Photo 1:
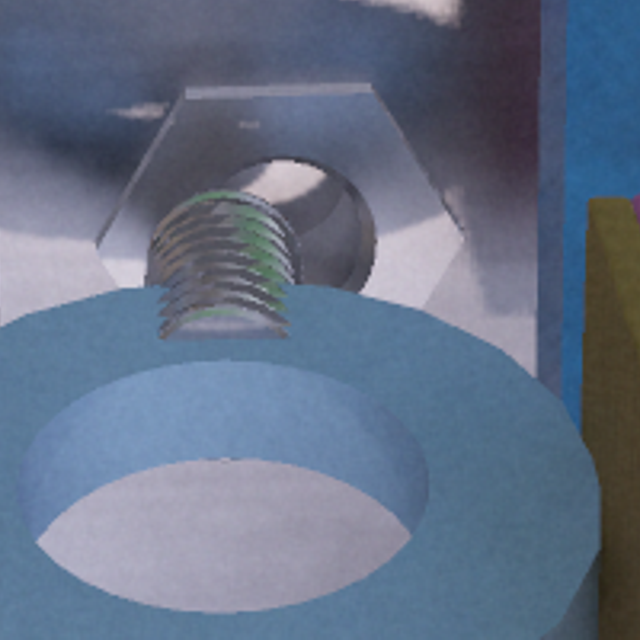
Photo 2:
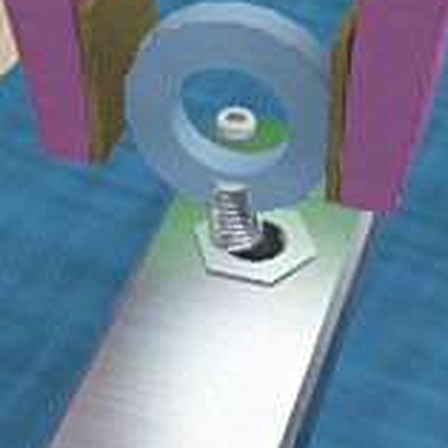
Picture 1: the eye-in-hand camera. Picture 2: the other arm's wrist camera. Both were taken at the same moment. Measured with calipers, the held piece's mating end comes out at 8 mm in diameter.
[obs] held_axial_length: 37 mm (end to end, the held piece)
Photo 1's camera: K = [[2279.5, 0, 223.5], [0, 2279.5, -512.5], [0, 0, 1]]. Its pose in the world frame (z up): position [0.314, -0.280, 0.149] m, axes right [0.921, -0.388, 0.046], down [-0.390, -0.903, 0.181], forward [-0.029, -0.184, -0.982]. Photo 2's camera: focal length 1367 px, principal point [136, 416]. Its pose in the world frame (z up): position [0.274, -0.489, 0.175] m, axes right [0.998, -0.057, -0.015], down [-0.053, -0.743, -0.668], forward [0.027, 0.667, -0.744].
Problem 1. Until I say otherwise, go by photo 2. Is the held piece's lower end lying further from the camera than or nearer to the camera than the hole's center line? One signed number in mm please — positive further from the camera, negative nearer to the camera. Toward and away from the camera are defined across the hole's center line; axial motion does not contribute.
0.3

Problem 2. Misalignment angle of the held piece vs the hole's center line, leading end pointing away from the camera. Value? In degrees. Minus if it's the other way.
-0.6

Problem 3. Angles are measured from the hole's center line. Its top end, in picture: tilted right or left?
left

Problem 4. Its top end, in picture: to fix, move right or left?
right
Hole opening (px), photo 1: [280, 245]
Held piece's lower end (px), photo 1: [224, 257]
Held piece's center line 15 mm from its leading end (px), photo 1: [224, 433]
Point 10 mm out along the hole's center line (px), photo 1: [295, 355]
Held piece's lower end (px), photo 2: [234, 236]
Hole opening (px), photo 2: [254, 239]
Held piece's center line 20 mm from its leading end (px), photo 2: [234, 122]
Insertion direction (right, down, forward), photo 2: [0.02, 0.67, 0.74]
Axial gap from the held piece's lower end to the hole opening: 0.3 mm
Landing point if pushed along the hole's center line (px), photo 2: [234, 237]
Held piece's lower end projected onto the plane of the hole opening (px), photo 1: [223, 254]

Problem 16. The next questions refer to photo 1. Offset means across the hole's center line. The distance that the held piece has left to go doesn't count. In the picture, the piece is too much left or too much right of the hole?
Too much left
